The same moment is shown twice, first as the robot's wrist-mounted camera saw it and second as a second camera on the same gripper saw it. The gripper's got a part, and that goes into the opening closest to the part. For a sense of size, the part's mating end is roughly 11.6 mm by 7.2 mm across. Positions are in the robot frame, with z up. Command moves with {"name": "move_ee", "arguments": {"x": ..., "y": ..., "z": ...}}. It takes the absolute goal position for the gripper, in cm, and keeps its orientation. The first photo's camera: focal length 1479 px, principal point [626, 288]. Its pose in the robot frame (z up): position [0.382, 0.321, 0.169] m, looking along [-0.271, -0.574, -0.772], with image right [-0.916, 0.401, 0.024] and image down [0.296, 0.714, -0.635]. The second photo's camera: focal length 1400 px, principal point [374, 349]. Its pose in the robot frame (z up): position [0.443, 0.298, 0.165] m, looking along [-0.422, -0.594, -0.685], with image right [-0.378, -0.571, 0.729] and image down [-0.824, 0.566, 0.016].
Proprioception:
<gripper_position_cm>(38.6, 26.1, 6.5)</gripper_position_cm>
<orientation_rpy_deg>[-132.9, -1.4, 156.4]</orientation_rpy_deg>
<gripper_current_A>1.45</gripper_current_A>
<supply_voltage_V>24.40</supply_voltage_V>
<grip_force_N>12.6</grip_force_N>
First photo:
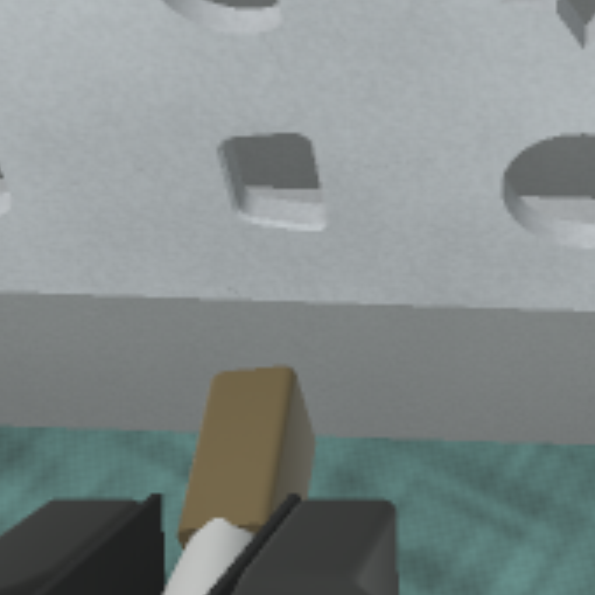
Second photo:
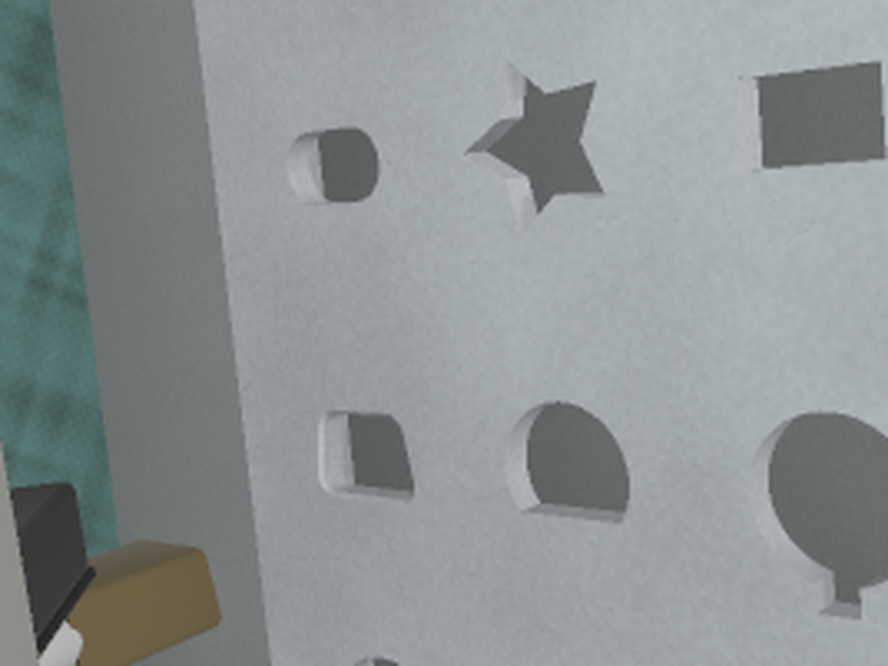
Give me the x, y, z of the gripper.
(38.6, 26.1, 6.5)
